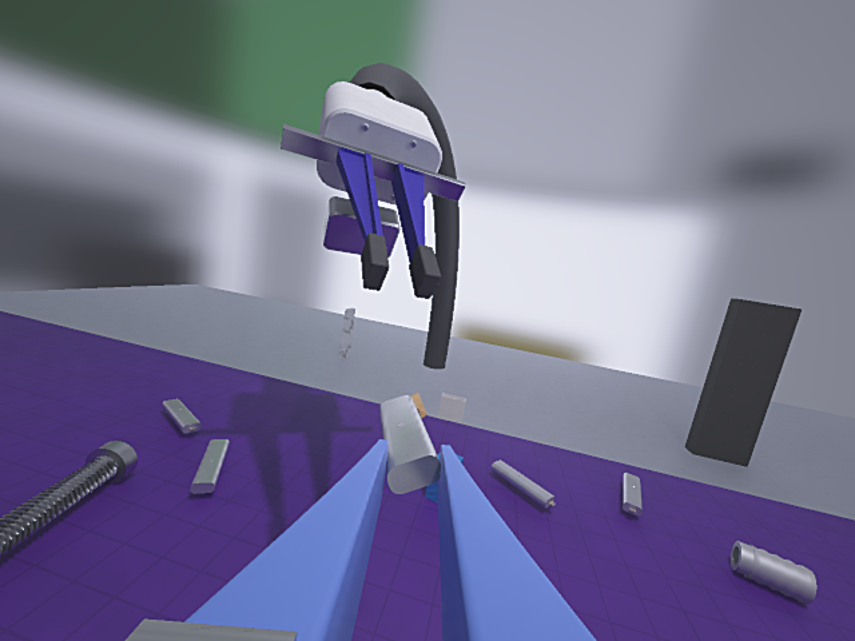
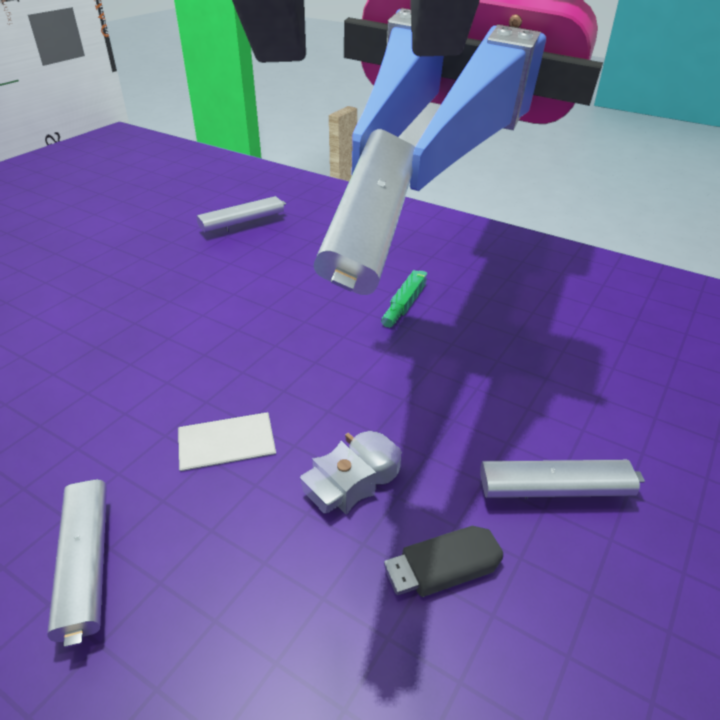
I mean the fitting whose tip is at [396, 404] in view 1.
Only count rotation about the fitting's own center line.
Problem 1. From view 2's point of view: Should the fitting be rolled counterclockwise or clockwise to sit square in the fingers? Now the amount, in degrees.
20 degrees counterclockwise
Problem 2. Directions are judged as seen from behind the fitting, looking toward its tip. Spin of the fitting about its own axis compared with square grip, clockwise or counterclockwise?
counterclockwise
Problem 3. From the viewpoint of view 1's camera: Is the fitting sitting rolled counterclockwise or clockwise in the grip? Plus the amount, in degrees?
20 degrees counterclockwise
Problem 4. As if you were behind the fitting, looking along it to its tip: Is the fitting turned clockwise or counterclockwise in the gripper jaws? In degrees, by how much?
20 degrees counterclockwise
